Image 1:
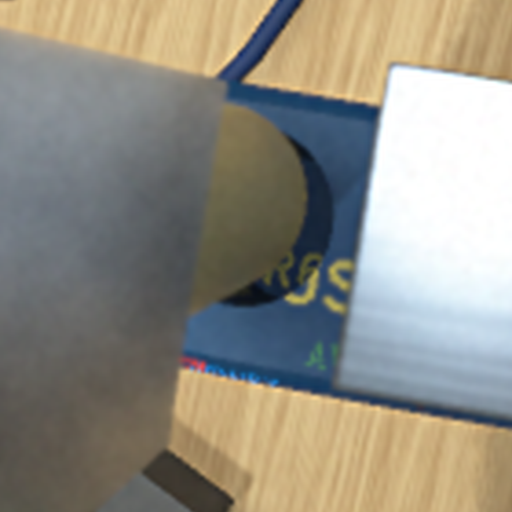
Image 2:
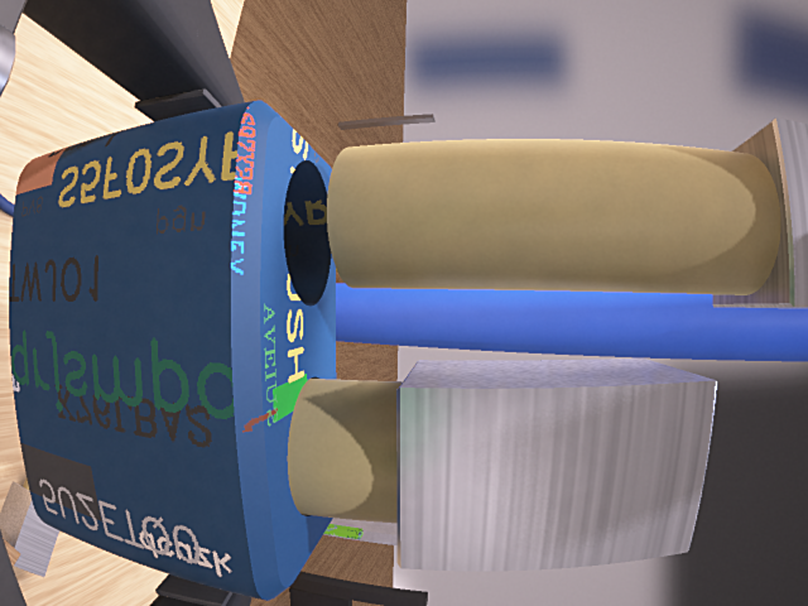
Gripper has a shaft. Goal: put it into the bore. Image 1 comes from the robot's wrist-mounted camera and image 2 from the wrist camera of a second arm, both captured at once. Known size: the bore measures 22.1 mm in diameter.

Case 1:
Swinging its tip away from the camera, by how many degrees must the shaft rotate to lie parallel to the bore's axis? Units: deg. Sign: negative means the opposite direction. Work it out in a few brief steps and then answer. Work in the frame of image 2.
Tip at (354, 217)
50 mm back along its center line: (686, 220)
If it were straight, that would be at (672, 220)
The difference has a component of 15.9 px towards the camera
At about 2.98 px/mm, that's 15.9 / 2.98 = 5.3 mm
Its back end leans asin(5.3 / 50) = 6° that way, so its tip points away from the camera
Answer: -6
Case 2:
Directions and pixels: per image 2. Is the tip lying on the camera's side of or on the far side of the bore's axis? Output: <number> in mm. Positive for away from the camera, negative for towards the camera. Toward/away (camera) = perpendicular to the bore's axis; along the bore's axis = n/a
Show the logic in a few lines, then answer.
Tip at (354, 217), bore at (311, 233)
Gap along the axis ≈ 6.4 mm
Pushed straight in, it lands at (314, 219)
Its miss has a component of 4.0 px away from the camera
Scale that way ≈ 2.09 px/mm
Offset = 4.0 / 2.09 = 1.9 mm
Answer: 1.9
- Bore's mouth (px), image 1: (243, 215)
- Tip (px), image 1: (214, 195)
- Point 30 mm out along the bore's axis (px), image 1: (182, 198)
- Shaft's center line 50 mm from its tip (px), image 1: (74, 221)
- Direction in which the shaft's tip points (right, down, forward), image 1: [0.02, 0.03, 1.00]
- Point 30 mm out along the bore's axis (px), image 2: (514, 229)
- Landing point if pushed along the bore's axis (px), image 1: (226, 199)
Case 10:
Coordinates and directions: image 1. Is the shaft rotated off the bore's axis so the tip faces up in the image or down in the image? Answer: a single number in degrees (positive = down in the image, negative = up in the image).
-6
